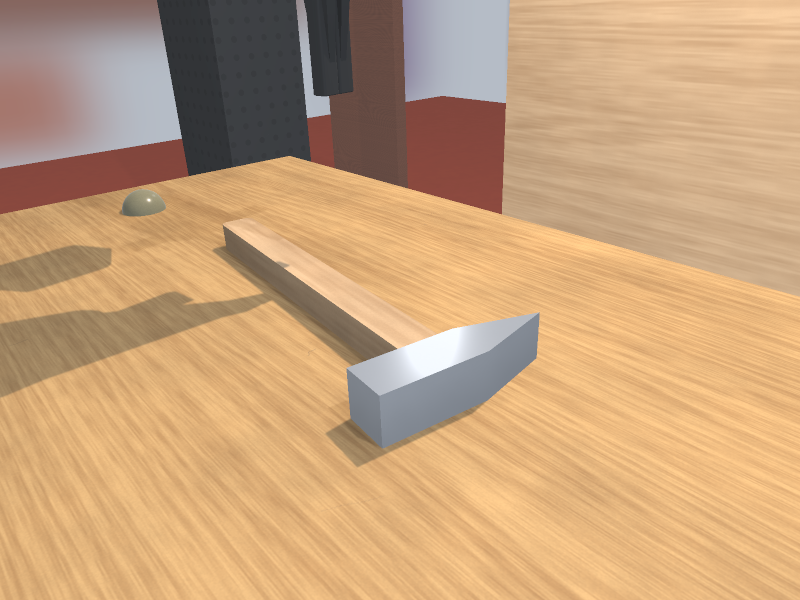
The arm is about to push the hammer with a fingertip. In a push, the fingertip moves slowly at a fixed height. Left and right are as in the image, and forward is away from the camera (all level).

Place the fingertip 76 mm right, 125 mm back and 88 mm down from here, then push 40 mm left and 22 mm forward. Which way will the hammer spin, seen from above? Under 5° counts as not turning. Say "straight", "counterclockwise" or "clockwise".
straight
